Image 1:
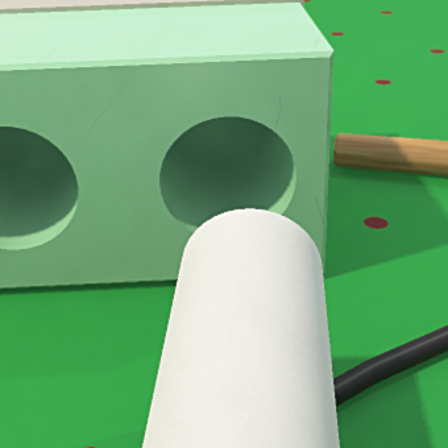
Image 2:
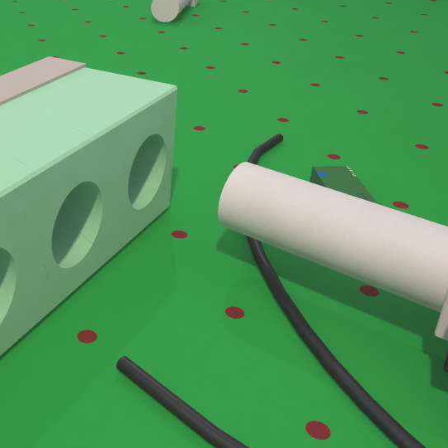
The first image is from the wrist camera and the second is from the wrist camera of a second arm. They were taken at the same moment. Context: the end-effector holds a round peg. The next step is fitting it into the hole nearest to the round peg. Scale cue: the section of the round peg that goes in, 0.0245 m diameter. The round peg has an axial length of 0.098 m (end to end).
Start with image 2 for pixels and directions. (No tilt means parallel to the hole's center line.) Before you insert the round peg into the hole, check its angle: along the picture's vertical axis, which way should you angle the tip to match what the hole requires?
Down

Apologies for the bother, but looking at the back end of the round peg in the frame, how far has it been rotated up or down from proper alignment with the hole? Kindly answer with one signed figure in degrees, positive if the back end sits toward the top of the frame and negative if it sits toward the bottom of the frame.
-4°

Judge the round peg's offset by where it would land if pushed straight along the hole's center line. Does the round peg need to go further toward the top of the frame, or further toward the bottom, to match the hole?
Further toward the bottom

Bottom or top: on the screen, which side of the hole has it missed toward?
top

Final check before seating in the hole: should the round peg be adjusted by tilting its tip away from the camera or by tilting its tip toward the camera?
It should be adjusted by tilting its tip 7° toward the camera.

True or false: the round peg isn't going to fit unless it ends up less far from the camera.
True

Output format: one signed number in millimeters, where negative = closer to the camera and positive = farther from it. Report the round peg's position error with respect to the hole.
1.2

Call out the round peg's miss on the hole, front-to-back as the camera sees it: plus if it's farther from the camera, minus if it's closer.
+1.2 mm
